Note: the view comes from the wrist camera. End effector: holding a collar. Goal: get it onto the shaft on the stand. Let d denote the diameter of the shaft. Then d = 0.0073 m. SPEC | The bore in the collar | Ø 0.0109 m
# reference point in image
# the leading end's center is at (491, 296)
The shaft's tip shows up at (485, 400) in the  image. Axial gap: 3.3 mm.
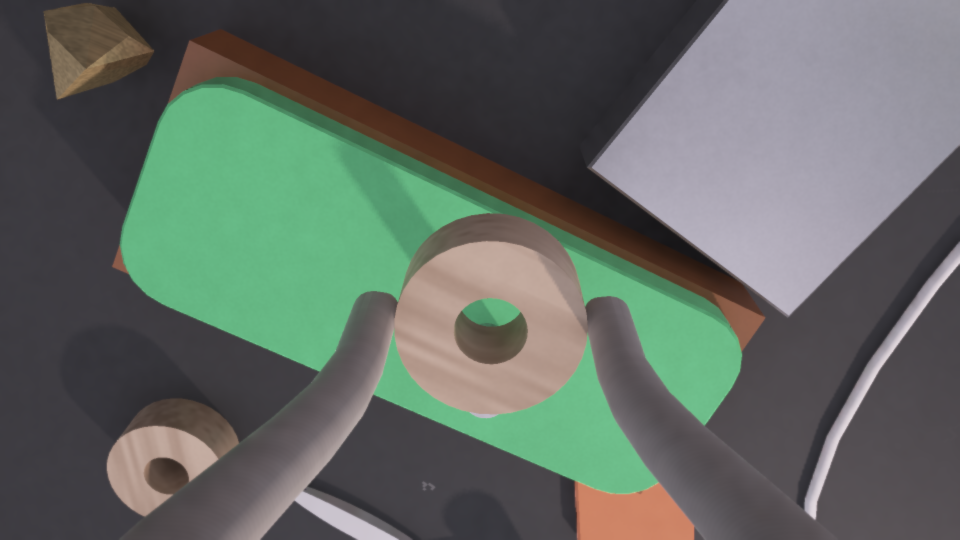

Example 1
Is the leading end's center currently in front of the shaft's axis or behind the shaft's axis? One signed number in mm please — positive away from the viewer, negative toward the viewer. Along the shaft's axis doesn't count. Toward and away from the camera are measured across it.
-21.6
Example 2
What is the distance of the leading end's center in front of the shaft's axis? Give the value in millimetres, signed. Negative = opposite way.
21.6
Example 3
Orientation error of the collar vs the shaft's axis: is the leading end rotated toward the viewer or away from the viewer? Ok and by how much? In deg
0.0°
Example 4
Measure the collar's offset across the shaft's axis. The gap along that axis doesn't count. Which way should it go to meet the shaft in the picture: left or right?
Left
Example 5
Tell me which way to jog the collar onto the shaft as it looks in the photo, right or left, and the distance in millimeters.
Left, 0.6 millimeters
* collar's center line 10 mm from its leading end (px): (490, 324)
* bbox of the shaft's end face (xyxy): [464, 382, 505, 418]
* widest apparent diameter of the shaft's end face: 42 px
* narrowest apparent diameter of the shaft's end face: 36 px
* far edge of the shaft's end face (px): (484, 418)
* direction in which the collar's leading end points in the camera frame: [0.02, -0.39, 0.92]
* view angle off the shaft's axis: 31.9°
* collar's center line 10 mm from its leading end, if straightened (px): (490, 324)
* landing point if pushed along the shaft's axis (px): (491, 288)
